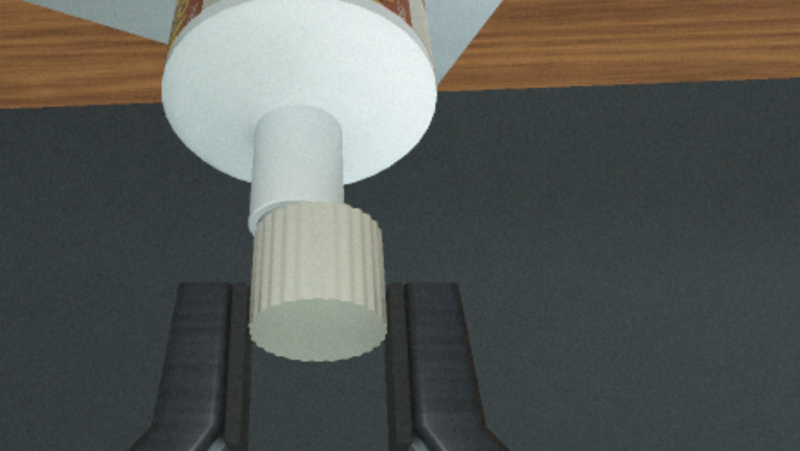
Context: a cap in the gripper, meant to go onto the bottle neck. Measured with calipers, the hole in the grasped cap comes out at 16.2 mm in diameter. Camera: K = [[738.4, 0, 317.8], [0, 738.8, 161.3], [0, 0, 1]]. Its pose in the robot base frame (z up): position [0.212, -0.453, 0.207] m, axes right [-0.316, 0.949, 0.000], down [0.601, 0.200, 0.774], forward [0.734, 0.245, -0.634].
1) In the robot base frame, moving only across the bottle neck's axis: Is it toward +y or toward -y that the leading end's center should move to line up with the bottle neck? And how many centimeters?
-y, 0.32 cm

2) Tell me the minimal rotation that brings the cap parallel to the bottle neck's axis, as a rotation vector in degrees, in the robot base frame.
[0, 0, 0]

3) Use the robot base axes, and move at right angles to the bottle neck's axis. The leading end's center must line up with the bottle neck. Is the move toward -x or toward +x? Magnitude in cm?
+x, 0.11 cm

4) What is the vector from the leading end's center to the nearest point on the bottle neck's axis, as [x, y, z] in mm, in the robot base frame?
[1.1, -3.2, 0.0]

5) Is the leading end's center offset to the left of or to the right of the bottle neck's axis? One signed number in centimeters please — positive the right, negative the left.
0.34

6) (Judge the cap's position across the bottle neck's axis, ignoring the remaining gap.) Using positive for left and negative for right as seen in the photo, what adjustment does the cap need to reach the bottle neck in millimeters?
+3.4 mm
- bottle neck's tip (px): [296, 227]
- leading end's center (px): [318, 238]
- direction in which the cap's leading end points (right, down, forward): [0.00, -0.77, 0.63]
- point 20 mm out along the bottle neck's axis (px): [294, 343]
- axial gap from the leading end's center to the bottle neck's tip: 0.21 cm
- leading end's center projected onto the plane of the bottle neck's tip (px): [318, 227]
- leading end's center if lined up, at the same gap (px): [296, 238]
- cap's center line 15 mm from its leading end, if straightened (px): [318, 325]
